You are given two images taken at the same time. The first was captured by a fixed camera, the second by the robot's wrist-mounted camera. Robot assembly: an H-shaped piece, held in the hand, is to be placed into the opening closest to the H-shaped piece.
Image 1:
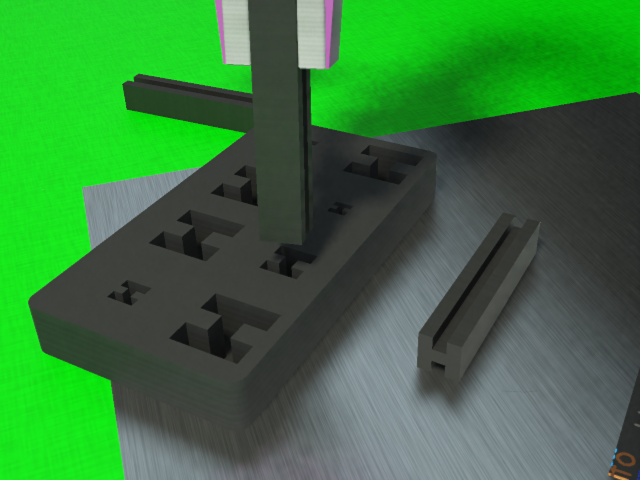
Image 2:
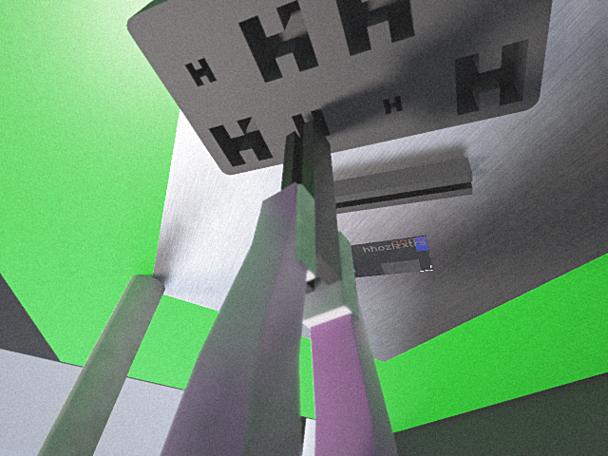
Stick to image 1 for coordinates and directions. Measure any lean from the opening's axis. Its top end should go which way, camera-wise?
Toward the camera.
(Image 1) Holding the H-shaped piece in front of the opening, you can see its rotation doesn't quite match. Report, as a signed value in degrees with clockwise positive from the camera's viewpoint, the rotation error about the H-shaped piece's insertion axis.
-14.4 degrees
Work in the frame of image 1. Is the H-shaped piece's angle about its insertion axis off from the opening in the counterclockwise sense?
Yes.
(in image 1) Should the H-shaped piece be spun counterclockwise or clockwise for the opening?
Clockwise
